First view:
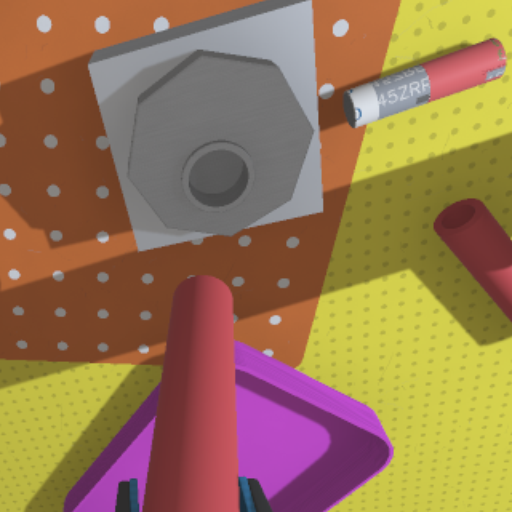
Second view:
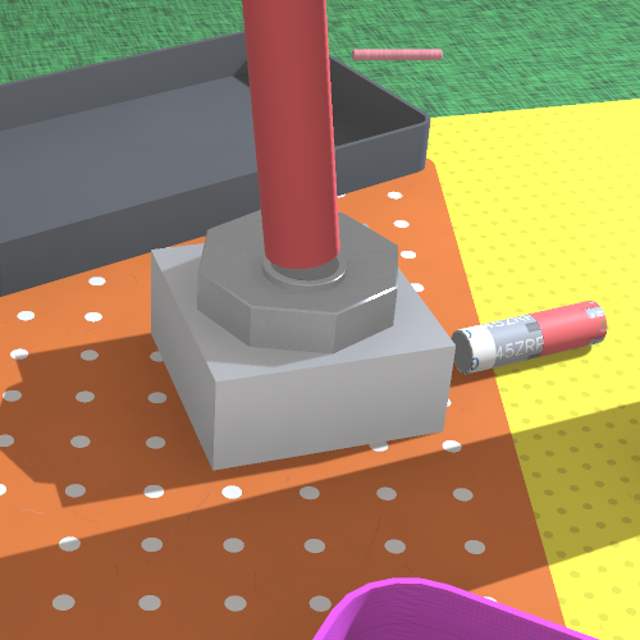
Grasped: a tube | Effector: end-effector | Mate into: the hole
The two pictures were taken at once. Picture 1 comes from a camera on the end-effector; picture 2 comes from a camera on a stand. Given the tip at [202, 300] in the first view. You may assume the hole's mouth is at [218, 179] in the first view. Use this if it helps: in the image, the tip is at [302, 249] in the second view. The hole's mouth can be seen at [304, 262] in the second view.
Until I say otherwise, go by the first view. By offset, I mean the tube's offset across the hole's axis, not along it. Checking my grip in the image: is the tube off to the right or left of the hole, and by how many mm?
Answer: Left, 18.4 mm

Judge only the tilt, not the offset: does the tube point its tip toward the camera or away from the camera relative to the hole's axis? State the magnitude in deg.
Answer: 3° away

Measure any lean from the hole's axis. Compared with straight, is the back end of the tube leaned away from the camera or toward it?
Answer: Toward the camera

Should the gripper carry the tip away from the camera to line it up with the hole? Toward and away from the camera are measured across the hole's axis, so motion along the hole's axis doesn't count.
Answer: no

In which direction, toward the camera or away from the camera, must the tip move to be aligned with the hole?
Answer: toward

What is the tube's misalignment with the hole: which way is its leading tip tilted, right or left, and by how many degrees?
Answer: Right, 7 degrees

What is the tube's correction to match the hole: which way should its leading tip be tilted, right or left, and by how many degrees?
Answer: Left, 7 degrees
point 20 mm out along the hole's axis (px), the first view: [224, 197]
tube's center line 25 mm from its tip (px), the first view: [200, 335]
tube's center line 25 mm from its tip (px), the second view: [297, 182]
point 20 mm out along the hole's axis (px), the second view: [308, 215]
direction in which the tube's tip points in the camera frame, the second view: [0.07, 0.82, 0.57]
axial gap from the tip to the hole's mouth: 31.0 mm
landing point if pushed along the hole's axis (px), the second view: [296, 326]
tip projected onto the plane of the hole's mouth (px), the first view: [196, 265]
